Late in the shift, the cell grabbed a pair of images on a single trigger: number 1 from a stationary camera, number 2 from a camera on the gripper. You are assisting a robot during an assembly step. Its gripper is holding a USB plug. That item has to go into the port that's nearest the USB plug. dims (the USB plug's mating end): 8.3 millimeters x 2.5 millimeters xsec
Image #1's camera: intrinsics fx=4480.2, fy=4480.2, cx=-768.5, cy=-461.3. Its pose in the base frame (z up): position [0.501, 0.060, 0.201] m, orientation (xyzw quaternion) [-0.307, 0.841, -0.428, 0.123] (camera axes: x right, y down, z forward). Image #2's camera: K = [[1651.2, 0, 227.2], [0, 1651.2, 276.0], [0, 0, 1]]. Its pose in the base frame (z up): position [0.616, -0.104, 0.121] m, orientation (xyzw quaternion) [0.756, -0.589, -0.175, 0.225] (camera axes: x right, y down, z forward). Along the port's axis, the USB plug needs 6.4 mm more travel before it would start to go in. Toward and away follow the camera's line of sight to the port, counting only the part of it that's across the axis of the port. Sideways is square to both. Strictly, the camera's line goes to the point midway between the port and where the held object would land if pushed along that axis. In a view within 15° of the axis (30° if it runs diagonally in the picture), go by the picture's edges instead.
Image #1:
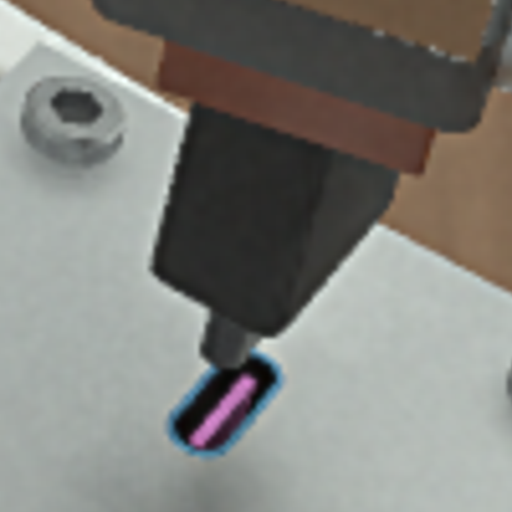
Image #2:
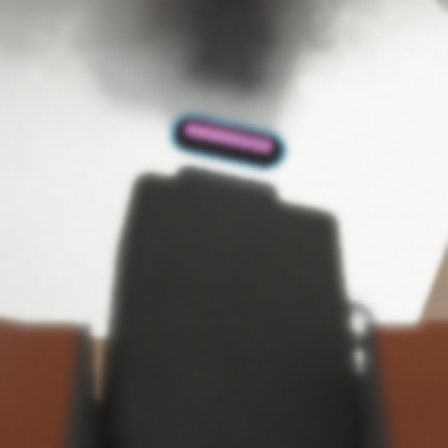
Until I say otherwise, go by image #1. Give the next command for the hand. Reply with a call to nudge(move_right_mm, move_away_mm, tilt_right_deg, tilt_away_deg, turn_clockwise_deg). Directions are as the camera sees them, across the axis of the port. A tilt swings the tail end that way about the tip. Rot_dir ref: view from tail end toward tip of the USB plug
nudge(0.0, 0.1, 0, 0, 0)
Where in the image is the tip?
[245, 327]
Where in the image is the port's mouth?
[225, 402]
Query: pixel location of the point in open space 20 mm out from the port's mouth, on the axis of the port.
[294, 154]
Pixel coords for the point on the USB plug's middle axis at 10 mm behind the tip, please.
[280, 202]
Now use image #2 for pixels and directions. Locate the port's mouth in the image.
[228, 143]
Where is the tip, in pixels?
[227, 184]
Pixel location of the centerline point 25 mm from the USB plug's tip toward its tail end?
[227, 388]
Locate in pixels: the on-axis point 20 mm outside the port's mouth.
[229, 286]
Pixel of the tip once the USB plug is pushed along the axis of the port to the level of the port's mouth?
[227, 142]
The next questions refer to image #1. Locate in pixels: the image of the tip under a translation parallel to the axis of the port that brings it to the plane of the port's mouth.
[223, 403]
